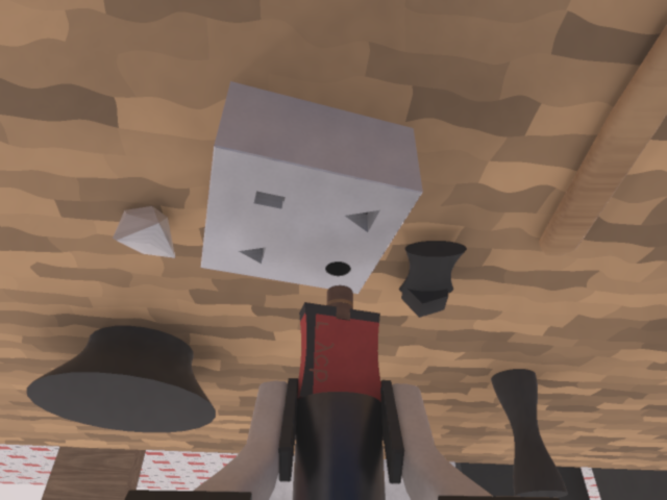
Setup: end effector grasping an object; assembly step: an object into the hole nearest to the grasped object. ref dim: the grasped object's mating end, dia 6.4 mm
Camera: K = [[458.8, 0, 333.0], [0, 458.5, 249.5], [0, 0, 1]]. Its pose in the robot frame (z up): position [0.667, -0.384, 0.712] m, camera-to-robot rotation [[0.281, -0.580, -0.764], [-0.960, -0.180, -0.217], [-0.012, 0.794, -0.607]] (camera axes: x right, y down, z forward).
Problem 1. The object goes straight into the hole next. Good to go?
No. Swing the object's tail end 3° nearer to the camera, pivoting on its leading end. Move the object 6 mm further from the camera. Then slide it straight in.
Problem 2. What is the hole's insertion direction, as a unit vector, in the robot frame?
[0.00, 0.00, -1.00]
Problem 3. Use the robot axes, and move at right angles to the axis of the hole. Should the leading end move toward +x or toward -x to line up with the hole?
-x
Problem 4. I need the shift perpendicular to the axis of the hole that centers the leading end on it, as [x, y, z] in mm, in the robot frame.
[-5.8, -1.2, 0.0]
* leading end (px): x=339, y=291
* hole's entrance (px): x=338, y=269
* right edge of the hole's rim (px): x=350, y=269
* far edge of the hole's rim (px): x=338, y=276
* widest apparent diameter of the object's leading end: 26 px
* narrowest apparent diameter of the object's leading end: 13 px
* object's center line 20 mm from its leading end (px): x=339, y=371
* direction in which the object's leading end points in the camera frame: [0.01, -0.83, 0.56]
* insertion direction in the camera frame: [0.01, -0.79, 0.61]
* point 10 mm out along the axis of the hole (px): x=337, y=301
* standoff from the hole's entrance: 11 mm
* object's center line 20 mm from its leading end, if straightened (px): x=339, y=369
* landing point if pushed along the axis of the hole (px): x=340, y=255
